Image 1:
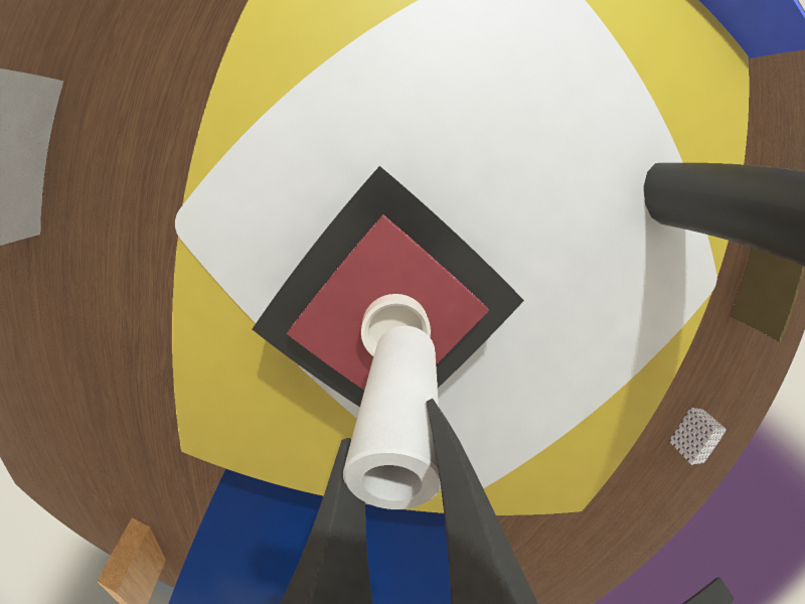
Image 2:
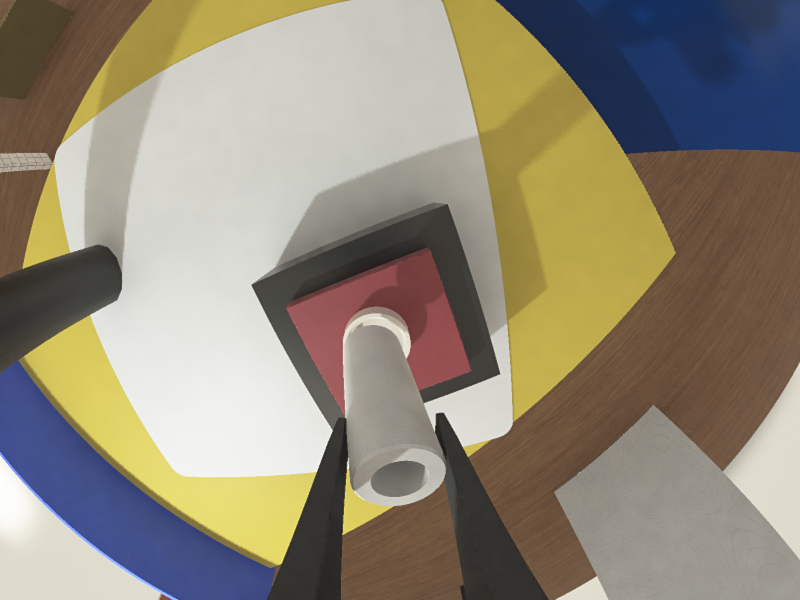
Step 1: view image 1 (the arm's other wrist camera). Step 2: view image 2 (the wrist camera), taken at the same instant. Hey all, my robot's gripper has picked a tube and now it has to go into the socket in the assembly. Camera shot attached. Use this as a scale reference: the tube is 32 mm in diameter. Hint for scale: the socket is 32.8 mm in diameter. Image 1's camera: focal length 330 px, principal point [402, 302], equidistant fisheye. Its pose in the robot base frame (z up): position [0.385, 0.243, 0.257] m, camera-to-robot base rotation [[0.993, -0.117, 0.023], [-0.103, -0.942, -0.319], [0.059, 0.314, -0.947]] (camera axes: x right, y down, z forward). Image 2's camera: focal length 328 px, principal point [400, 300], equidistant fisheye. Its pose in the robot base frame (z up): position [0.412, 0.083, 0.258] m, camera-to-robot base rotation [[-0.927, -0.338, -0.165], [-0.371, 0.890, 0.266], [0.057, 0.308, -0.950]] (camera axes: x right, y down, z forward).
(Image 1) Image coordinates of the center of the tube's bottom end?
[405, 352]
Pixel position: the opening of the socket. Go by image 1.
[396, 333]
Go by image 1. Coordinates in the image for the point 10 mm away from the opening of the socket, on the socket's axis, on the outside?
[396, 340]
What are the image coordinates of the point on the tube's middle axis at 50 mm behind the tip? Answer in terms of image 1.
[399, 410]
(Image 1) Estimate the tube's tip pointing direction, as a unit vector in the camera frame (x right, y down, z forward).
[0.06, -0.34, 0.94]
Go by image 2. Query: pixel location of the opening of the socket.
[376, 345]
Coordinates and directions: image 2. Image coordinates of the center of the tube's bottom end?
[372, 351]
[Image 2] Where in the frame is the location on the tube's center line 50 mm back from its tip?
[384, 408]
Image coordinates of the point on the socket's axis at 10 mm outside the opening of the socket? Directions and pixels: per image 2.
[376, 352]
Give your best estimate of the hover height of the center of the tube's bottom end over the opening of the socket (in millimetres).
18.7 mm
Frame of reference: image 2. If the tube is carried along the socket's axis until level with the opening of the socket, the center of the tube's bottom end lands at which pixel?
[372, 337]
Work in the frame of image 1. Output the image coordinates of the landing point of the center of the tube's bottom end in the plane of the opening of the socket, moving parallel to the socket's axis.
[403, 338]
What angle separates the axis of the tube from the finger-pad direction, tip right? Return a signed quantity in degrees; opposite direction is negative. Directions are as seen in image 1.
7
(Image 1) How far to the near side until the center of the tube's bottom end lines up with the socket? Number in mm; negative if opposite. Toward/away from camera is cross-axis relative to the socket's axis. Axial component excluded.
3.9
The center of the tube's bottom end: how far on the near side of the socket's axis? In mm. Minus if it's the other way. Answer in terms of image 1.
-3.9
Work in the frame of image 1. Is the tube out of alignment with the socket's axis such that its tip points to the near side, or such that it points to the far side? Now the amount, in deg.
Near side, 1°
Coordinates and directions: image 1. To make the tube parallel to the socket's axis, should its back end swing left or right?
Right
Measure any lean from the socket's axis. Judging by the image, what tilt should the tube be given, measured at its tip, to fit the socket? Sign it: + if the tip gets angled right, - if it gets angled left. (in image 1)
-7°
